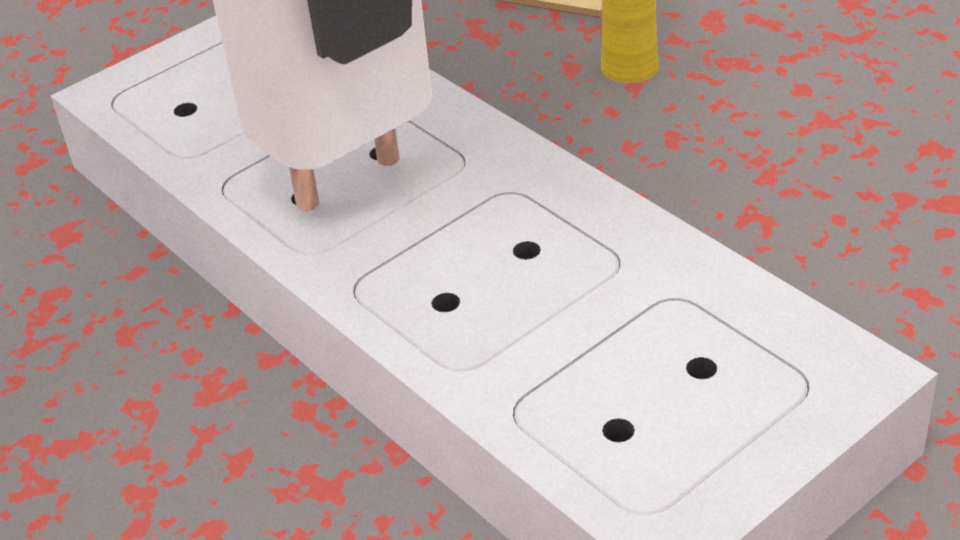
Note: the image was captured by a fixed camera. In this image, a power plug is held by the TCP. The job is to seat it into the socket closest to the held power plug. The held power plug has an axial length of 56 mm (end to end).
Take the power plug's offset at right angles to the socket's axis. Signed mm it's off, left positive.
-1 mm

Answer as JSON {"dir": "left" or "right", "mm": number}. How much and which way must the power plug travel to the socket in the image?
{"dir": "left", "mm": 1}

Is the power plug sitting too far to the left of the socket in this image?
No

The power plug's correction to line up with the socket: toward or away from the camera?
Away

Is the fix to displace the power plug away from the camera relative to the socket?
Yes
